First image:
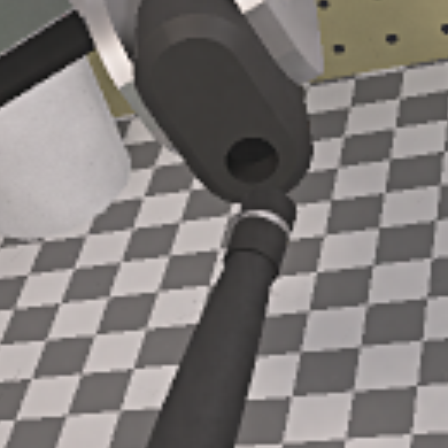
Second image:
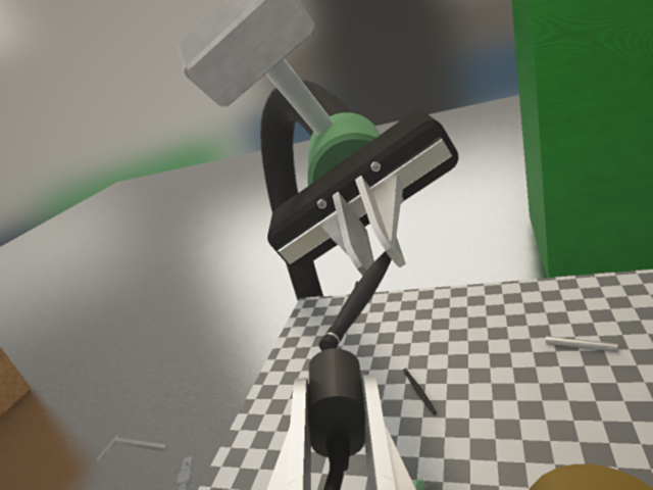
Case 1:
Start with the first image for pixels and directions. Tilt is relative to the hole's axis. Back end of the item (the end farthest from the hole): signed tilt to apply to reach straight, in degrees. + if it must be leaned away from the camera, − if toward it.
-18°
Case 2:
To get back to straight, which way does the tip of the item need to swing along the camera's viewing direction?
Away from the camera
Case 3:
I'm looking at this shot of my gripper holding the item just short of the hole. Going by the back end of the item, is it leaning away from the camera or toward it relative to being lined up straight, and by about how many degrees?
Away from the camera, 18°
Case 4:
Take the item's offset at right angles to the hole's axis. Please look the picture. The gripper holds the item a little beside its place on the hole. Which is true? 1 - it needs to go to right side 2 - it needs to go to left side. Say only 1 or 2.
2
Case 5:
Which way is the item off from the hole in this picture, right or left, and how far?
Right, 1 mm
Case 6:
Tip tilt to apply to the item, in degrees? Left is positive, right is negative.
+18°
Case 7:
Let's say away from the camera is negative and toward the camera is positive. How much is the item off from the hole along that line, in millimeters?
+2 mm
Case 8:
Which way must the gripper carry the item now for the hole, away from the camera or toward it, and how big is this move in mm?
Away from the camera, 2 mm.
